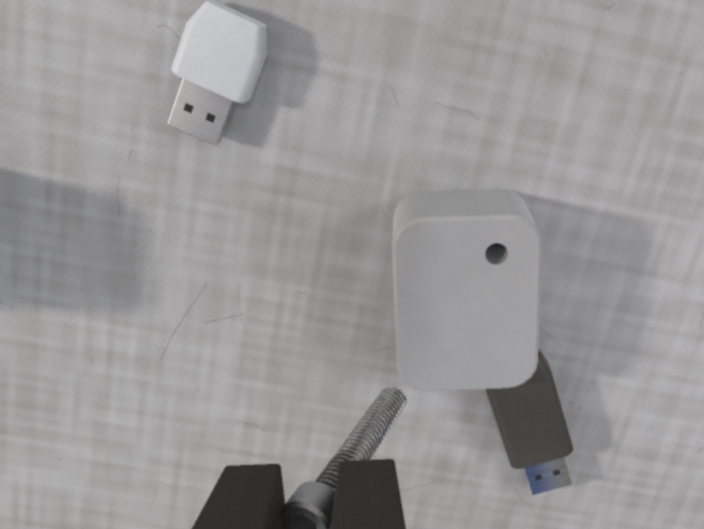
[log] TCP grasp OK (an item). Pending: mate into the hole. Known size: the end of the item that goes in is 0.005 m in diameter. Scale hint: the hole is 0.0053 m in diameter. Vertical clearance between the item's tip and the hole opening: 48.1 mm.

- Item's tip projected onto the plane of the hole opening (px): (397, 285)
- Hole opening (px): (496, 253)
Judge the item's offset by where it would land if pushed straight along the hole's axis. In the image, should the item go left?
No
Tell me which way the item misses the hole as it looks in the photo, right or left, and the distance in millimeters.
Left, 23.5 millimeters
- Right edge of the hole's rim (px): (507, 252)
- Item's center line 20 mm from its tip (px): (344, 468)
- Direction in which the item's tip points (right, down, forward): [0.31, -0.36, 0.88]
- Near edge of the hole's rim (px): (495, 243)
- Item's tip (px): (394, 397)
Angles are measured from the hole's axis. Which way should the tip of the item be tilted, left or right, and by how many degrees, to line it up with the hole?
Left, 20 degrees
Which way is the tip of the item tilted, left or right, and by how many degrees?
Right, 20 degrees
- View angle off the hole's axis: 22°
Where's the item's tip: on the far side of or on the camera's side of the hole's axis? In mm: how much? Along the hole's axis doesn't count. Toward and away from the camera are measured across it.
Far side, 4.7 mm
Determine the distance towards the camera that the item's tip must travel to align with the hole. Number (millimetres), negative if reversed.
4.7
